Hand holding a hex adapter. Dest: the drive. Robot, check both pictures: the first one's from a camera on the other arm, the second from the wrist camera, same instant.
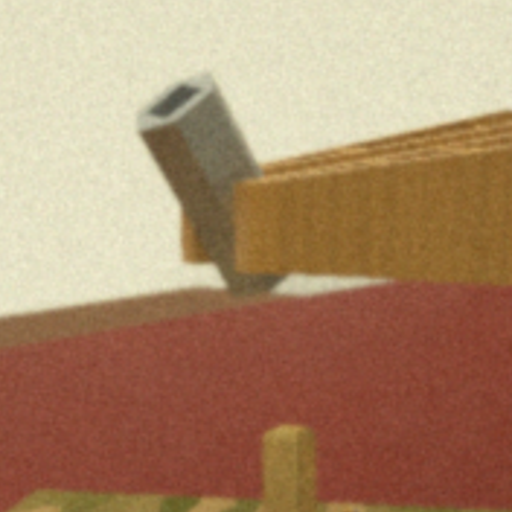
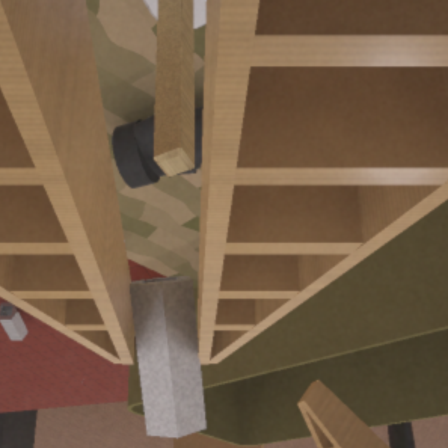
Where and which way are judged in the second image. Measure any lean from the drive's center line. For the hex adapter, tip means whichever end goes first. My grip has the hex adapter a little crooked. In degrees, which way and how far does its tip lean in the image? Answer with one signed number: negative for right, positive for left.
7°
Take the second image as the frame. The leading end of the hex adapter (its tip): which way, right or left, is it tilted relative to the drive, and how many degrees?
Left, 7°
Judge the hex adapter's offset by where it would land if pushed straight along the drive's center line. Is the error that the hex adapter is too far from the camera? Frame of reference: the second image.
Yes
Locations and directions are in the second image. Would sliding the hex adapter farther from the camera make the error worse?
Yes
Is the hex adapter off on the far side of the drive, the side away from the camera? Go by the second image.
Yes
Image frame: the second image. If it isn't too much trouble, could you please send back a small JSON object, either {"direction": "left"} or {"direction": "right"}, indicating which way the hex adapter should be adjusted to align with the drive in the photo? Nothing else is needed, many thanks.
{"direction": "right"}
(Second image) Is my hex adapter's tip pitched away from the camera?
No.
